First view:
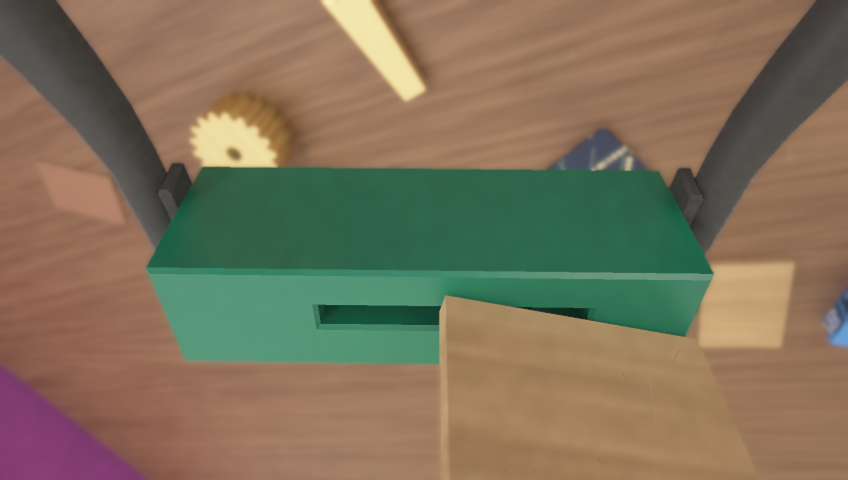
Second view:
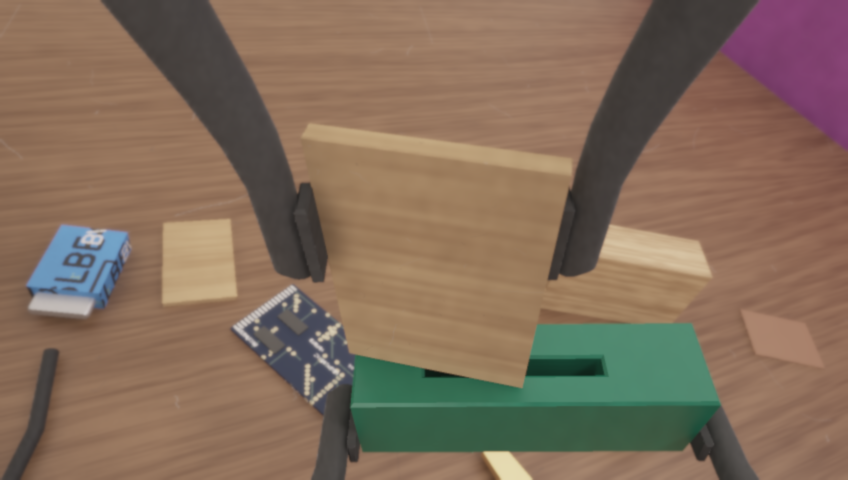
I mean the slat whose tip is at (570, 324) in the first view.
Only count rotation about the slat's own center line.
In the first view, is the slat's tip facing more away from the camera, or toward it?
away
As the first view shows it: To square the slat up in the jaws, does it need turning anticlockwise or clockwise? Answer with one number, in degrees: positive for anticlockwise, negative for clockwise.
13
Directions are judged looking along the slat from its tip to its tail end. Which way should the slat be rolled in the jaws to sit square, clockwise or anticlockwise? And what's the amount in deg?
clockwise, 13 degrees
